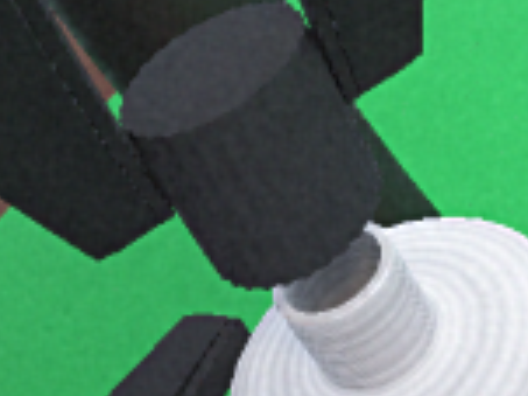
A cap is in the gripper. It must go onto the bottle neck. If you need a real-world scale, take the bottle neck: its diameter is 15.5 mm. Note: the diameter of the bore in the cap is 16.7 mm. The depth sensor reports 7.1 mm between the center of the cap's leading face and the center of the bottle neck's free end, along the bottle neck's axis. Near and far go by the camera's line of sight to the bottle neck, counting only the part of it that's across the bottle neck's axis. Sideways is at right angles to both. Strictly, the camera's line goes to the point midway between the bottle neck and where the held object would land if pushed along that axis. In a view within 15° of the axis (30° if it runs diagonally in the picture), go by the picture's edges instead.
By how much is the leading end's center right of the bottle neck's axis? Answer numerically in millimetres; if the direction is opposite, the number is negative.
-0.1
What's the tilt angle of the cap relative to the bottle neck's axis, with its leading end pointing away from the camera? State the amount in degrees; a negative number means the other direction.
0.3
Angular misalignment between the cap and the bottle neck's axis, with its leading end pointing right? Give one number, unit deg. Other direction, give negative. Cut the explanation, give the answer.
0.4
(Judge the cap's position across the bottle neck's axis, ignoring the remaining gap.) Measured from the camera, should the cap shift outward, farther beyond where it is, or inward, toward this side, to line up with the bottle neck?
Inward
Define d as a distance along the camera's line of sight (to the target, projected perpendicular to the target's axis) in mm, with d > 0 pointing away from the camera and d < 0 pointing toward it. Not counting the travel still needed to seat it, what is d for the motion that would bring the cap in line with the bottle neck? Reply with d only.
-1.6
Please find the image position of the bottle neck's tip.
(331, 269)
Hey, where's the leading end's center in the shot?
(295, 214)
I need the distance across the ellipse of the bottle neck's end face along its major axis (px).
135 px
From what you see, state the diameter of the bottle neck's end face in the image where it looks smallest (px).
84 px
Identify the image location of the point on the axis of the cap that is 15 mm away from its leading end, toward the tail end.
(227, 99)
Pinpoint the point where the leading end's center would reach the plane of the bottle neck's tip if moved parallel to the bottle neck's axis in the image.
(325, 262)
